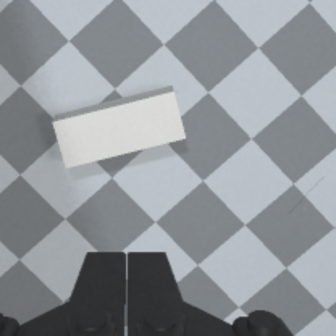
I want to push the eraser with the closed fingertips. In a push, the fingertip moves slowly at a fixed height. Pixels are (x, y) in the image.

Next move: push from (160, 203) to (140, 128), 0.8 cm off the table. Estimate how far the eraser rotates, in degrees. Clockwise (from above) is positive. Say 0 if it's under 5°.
-19
